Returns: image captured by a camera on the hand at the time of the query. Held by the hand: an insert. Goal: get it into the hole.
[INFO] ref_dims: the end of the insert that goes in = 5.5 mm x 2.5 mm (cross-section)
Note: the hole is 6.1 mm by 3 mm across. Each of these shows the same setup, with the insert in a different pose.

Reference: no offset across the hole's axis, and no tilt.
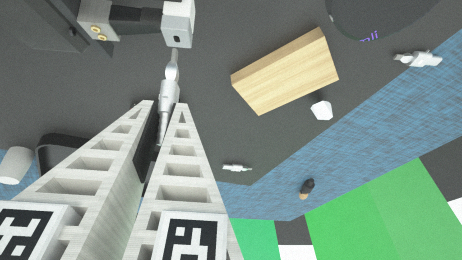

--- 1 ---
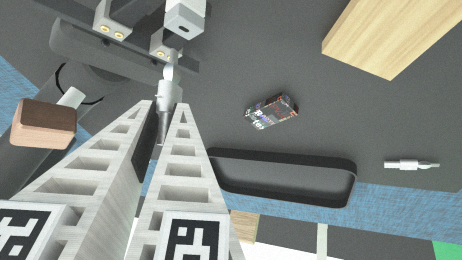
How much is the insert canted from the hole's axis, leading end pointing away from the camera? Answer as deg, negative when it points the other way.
0

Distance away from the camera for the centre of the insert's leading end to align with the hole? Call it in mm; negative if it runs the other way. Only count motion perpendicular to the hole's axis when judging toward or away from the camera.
-1.4
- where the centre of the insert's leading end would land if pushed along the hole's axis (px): (176, 29)

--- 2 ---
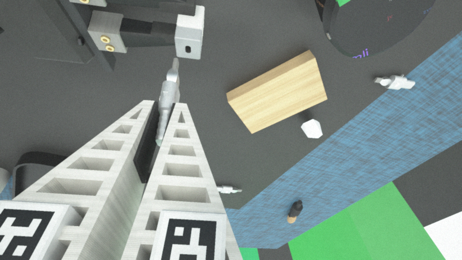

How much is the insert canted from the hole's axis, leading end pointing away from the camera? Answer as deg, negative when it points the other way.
8

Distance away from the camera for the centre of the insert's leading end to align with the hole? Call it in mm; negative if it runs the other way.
-4.0
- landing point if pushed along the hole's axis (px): (177, 52)

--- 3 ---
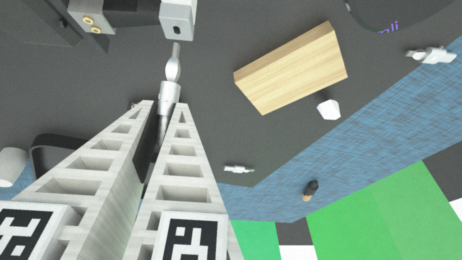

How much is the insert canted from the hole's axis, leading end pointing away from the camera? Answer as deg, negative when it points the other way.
-15

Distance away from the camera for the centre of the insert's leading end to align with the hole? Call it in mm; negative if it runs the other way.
-2.8
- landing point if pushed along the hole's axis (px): (178, 34)

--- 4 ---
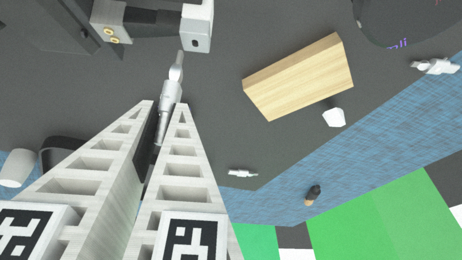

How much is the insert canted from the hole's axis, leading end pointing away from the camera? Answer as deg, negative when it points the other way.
1

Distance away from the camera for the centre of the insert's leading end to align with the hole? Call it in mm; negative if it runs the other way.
-8.2
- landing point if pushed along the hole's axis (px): (181, 49)

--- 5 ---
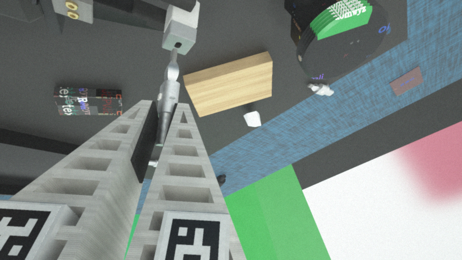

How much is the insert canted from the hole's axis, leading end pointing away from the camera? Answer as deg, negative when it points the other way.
0

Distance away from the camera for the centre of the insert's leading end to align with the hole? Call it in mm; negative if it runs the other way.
1.4
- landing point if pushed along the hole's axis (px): (175, 43)
